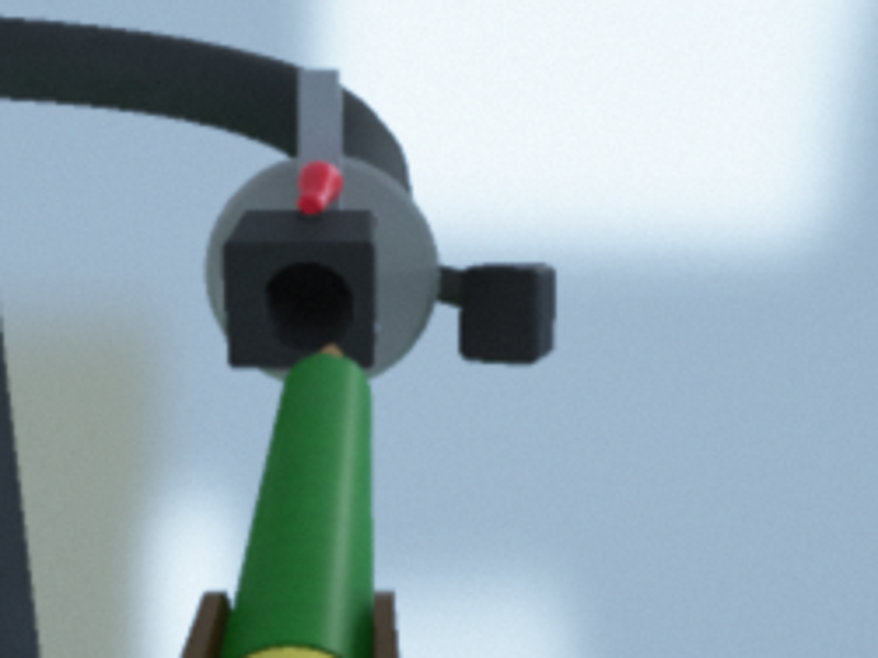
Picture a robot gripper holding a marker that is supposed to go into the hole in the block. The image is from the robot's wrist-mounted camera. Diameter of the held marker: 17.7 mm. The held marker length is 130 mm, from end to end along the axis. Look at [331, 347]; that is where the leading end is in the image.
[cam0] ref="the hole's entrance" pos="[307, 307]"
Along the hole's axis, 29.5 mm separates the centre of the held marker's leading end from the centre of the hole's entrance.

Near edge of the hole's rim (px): [314, 262]
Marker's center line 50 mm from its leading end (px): [321, 443]
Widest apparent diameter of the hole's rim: 94 px
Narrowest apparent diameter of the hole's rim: 89 px
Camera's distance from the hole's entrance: 23.7 cm
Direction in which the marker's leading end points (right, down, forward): [0.00, -0.35, 0.94]
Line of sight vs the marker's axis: 19°
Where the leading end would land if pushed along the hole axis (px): [335, 309]
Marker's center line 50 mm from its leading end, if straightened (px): [321, 443]
